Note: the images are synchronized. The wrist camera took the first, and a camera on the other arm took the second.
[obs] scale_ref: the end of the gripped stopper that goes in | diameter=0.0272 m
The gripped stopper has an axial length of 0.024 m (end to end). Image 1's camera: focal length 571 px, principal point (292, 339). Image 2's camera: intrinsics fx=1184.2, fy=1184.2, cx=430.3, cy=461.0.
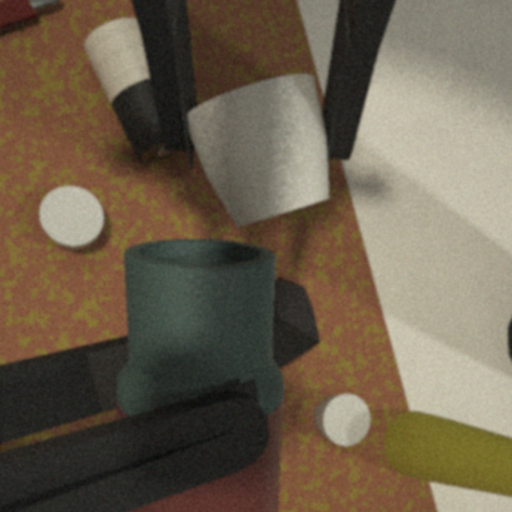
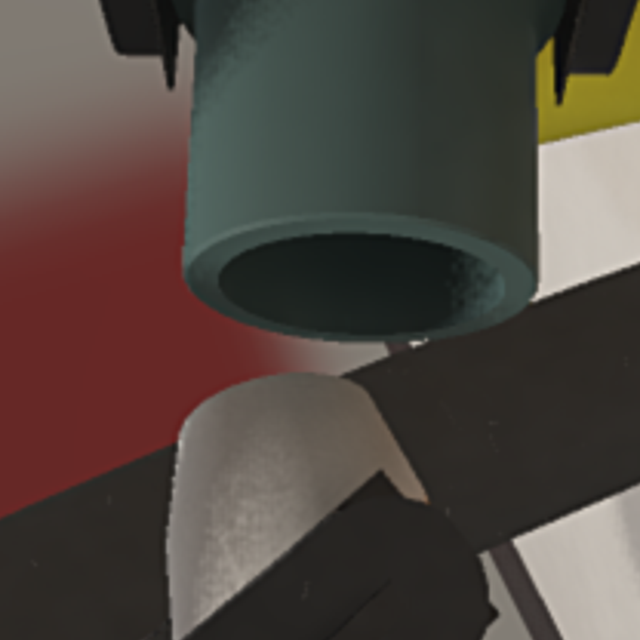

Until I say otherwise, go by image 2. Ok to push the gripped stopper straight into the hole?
Not yet. Swing the gripped stopper's back end 12° to the left and 17° further from the camera, pivoting on its leading end. Move the gripped stopper 8.1 mm to the right and 16.7 mm nearer to the camera. Then slide it straight in.

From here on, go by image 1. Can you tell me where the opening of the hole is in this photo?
(201, 251)

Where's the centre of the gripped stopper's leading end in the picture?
(283, 212)

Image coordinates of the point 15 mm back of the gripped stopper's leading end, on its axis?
(262, 144)

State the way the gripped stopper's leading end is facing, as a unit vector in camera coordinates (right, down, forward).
[0.29, 0.93, 0.22]

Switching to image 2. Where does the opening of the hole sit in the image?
(362, 290)

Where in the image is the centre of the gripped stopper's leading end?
(278, 428)

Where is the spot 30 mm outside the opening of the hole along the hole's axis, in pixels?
(355, 598)

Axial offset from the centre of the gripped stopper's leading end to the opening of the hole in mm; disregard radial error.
10.0 mm

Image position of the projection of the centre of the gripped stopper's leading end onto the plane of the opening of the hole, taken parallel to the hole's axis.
(281, 340)

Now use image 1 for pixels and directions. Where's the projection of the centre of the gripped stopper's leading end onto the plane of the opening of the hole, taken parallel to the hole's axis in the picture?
(281, 257)
